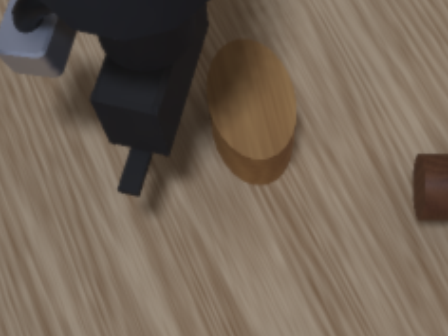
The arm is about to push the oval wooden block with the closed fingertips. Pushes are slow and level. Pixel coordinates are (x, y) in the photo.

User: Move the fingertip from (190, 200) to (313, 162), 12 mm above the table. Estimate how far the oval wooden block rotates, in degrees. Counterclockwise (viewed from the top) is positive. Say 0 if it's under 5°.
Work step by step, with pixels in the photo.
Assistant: In the photo, it goes mostly right.
The center of mass is at (251, 113). Projected to the push's height, it's at (251, 120).
The push's line passes below the center of mass.
Pushing right, below the center of mass, turns it counterclockwise.
Answer: 62
